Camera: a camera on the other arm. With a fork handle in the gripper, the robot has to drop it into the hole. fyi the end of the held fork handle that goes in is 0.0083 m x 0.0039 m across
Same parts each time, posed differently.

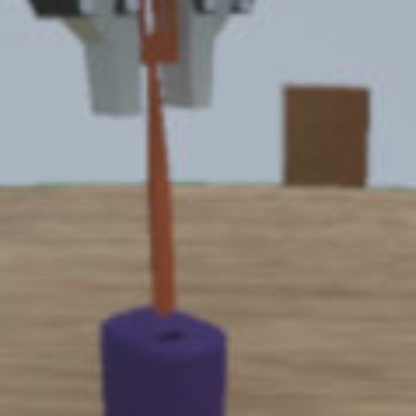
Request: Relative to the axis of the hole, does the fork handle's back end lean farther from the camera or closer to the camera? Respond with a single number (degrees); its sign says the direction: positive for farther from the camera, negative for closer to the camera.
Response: 0

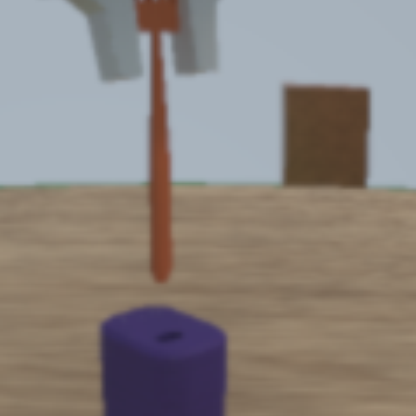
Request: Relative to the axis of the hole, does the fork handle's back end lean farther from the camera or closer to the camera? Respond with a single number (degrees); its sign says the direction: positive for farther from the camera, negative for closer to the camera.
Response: 2
